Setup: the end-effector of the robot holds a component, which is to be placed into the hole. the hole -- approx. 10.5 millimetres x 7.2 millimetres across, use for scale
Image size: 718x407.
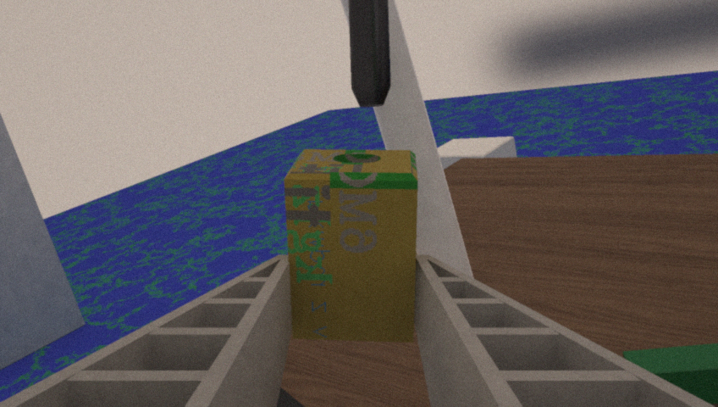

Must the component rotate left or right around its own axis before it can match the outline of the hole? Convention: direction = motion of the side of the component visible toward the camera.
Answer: right

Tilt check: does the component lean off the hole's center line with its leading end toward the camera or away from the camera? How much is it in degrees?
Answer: toward, 19°

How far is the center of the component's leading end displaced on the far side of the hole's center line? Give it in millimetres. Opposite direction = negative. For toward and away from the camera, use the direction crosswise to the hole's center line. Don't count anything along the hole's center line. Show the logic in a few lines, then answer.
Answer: Leading end at (371, 105), hole at (356, 158)
Gap along the axis ≈ 10.9 mm
Pushed straight in, it lands at (371, 154)
Its miss has a component of 3.8 px away from the camera
Scale that way ≈ 1.22 px/mm
Offset = 3.8 / 1.22 = 3.1 mm
Answer: 3.1

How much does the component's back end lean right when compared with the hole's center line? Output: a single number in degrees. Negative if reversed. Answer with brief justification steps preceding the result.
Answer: Leading end at (371, 105)
10 mm back along its center line: (370, 59)
If it were straight, that would be at (371, 58)
The difference has a component of 1.3 px left
At about 4.66 px/mm, that's 1.3 / 4.66 = 0.3 mm
Its back end leans asin(0.3 / 10) = 2° that way, so its leading end points right
Answer: -2

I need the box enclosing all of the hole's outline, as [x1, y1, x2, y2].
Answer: [333, 153, 380, 162]

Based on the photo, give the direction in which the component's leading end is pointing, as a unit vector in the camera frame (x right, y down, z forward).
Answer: [0.03, 1.00, 0.01]

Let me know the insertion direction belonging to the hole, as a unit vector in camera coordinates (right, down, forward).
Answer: [0.01, 0.94, 0.33]

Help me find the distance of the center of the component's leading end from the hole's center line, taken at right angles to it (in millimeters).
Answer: 4.5 mm
